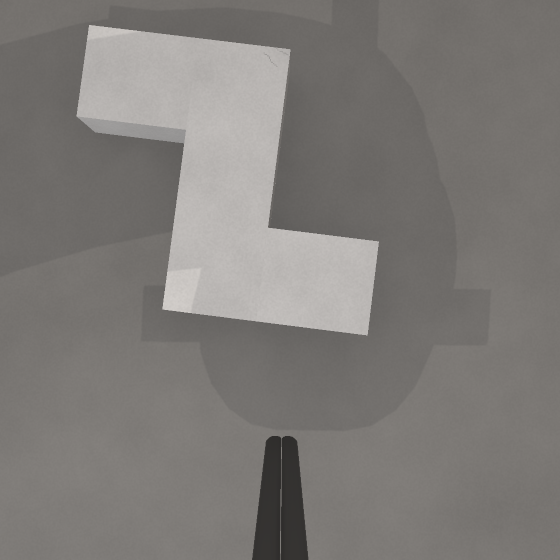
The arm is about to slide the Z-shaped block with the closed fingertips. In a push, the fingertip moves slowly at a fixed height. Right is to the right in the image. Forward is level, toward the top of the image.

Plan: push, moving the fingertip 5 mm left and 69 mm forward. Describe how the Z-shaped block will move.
It slides, and turns counterclockwise by about 10° (seen from above).

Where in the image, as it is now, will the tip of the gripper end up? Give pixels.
(266, 227)

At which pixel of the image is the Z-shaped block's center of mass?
(229, 184)
